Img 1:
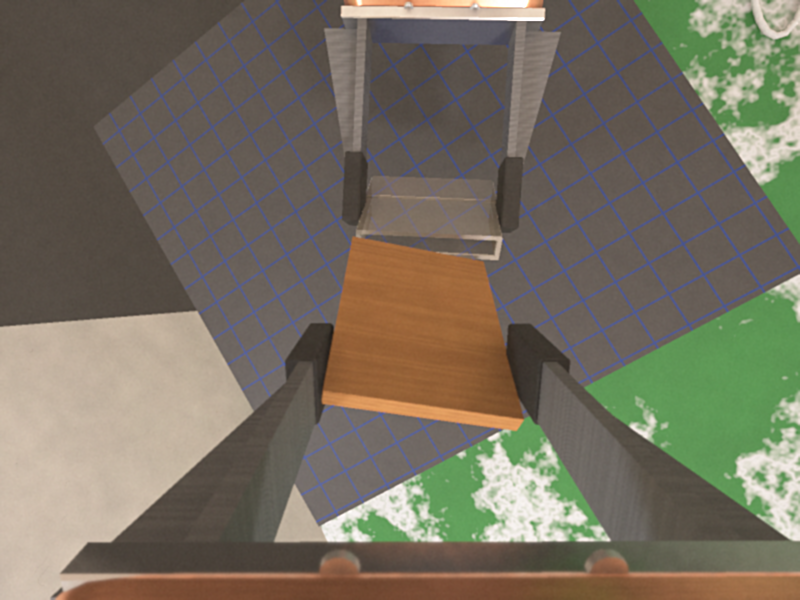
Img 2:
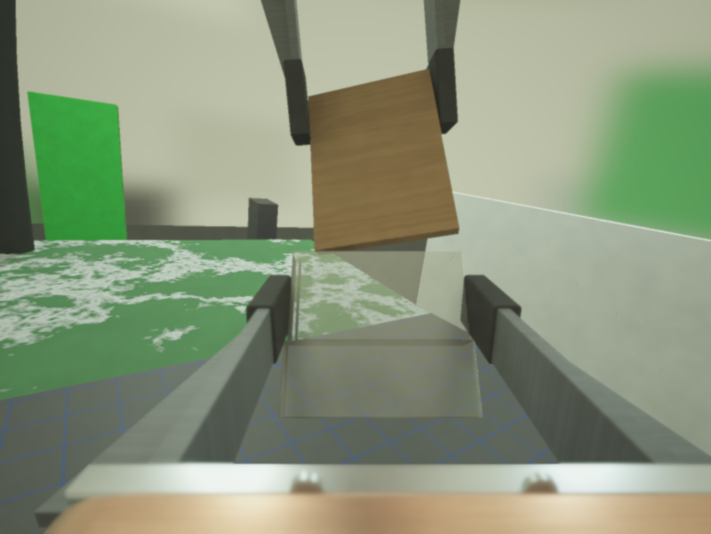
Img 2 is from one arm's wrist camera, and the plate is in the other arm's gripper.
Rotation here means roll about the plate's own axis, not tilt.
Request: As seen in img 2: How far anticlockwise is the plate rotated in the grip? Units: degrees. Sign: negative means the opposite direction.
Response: 11.6

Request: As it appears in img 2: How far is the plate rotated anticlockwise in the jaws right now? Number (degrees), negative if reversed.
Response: 11.6

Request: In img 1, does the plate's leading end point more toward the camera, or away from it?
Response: Away

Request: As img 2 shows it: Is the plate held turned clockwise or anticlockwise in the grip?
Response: Anticlockwise
